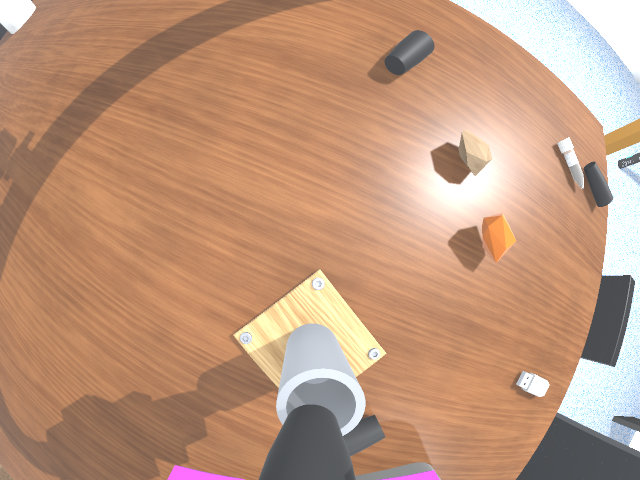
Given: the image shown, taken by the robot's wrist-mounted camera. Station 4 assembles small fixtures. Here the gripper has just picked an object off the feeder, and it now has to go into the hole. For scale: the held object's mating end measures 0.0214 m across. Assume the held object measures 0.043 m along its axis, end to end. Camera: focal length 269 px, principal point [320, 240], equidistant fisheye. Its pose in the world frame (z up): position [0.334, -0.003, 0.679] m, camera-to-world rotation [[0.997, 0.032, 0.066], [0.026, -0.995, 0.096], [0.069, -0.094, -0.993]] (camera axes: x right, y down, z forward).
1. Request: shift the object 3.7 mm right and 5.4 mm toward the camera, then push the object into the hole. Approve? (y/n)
No. Tilt the object's back end 4° right, pivoting on its tip. Then make that move, and guide it straight in.

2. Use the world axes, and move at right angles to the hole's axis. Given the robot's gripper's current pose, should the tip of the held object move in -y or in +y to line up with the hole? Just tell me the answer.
+y

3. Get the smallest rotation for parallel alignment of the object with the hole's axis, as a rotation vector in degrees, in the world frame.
[1, 4, 0]

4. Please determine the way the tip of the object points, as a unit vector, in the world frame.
[0.07, -0.02, -1.00]

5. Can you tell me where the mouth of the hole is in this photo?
[321, 407]

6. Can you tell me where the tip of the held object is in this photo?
[311, 425]

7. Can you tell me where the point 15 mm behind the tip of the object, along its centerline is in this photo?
[309, 453]

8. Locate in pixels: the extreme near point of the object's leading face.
[309, 404]

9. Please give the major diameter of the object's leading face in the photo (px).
52

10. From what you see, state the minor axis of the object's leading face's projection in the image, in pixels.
40

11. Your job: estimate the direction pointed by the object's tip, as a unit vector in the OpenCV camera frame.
[0.01, 0.11, 0.99]

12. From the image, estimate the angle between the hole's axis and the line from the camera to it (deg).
31

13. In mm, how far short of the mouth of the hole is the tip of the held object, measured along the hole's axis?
2.0 mm

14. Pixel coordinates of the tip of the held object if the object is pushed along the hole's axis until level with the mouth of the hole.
[311, 422]

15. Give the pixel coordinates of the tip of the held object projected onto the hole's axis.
[321, 410]

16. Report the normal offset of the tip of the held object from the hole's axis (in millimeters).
6.5

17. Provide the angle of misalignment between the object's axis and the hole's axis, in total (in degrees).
4
